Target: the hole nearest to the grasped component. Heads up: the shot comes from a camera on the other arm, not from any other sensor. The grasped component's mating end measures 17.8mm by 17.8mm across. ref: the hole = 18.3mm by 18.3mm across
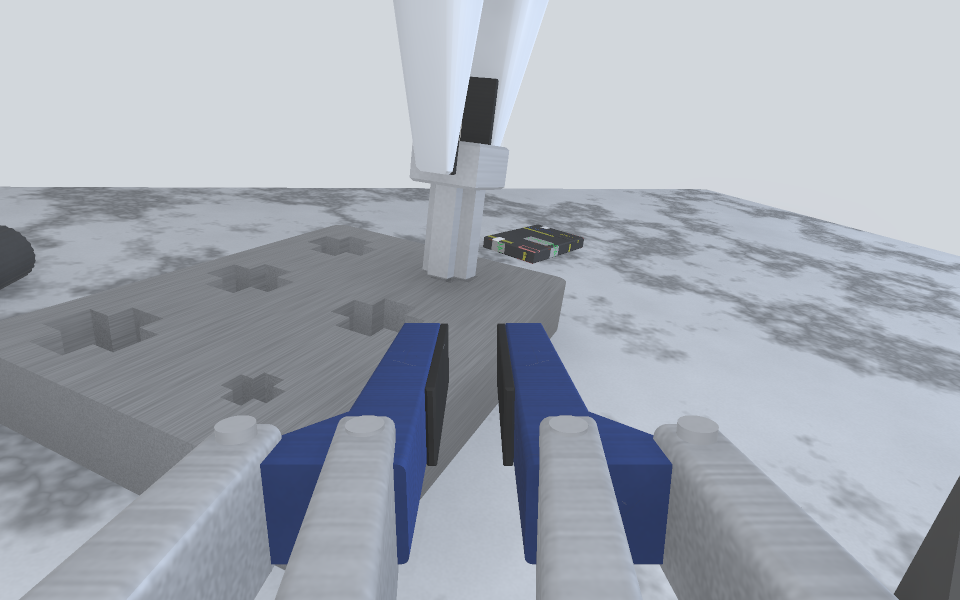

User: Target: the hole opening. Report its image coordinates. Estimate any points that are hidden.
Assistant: [451, 273]
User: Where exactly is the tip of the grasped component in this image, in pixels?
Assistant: [448, 274]
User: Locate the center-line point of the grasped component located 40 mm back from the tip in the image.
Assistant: [460, 162]
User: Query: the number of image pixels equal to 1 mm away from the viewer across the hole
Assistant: 0.9
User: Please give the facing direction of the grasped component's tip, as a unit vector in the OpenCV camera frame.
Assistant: [-0.12, 0.95, 0.28]
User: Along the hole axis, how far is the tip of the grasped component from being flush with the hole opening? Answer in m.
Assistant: 0.001 m
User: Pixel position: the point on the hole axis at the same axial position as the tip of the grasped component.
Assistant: [451, 270]
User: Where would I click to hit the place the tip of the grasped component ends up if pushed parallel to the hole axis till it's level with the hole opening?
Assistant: [448, 277]
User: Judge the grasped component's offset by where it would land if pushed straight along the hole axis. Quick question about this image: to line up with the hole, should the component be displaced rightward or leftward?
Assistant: It should be displaced rightward.
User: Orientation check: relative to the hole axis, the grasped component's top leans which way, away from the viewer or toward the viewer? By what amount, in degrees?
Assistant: Away, 6 degrees
